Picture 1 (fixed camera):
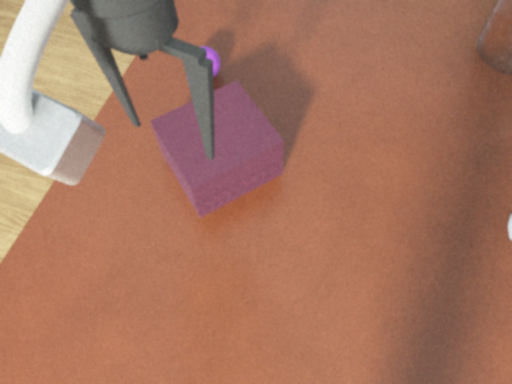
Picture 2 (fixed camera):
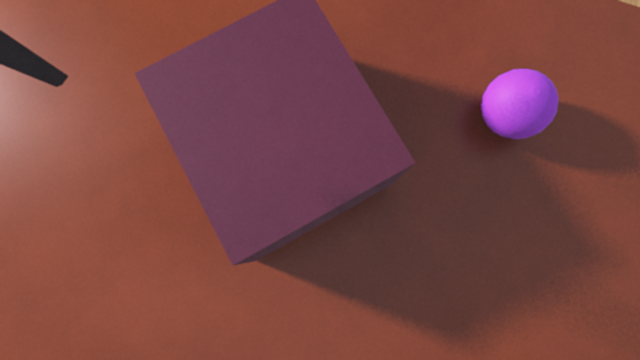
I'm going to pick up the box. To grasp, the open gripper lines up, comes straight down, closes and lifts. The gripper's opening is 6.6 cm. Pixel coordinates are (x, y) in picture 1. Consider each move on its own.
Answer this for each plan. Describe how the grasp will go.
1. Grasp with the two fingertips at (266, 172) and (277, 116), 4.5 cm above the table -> It slips out as the fingers close.
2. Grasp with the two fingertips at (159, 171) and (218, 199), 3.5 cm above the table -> It slips out as the fingers close.
